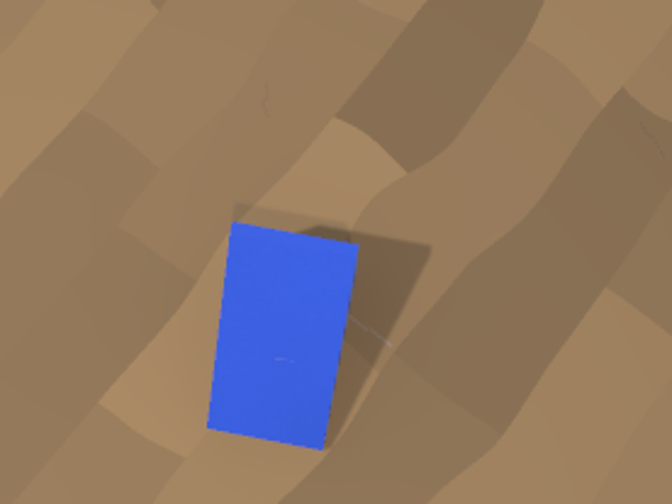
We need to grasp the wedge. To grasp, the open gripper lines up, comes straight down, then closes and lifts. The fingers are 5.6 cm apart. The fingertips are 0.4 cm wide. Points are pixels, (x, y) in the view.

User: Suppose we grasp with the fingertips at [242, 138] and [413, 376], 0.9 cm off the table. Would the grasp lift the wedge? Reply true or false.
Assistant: false
